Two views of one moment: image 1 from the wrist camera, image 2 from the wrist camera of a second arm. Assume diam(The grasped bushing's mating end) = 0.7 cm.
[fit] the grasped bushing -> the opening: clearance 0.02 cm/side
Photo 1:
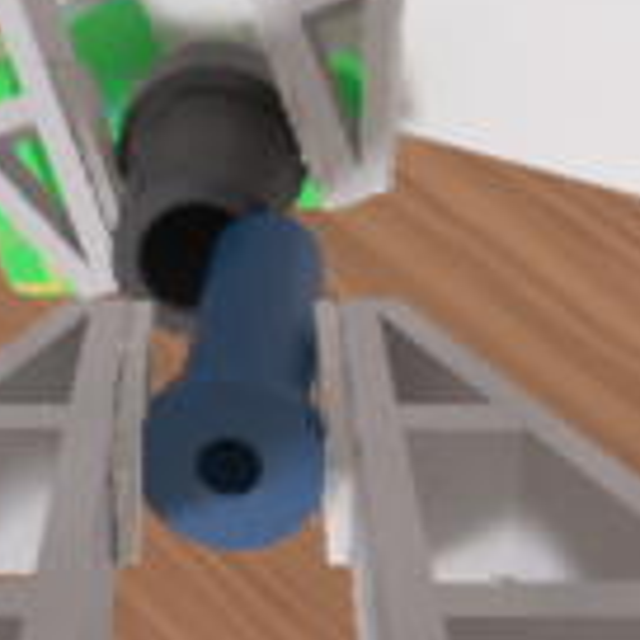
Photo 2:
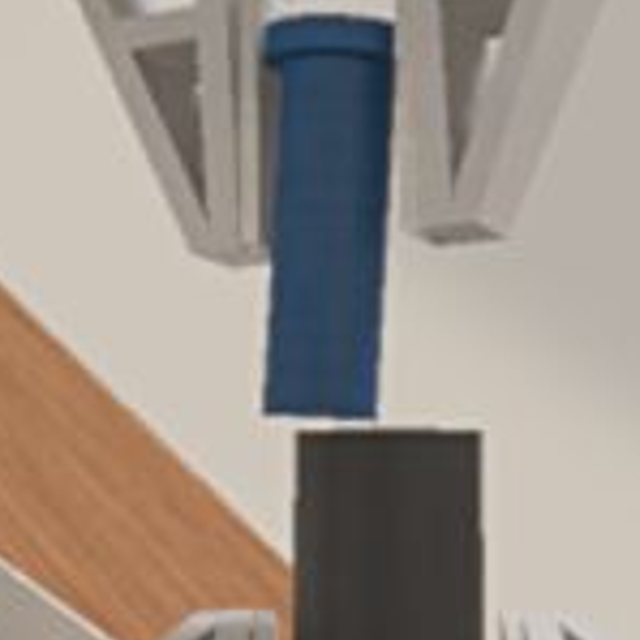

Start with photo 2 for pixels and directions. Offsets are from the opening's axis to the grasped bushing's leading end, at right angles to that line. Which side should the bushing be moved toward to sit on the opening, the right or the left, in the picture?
right
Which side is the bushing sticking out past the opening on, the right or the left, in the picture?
left
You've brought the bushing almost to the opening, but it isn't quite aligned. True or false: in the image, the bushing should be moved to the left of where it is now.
False
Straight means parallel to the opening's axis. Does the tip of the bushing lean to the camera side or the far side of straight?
It leans to the far side, by 2°.
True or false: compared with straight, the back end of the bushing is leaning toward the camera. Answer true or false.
true
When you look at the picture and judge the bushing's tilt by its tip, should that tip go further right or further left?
The tip should go further right.
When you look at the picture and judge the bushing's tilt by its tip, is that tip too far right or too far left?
The tip is too far left.
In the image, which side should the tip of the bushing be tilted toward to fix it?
Right
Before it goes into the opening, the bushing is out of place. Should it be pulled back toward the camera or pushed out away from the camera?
Pulled back
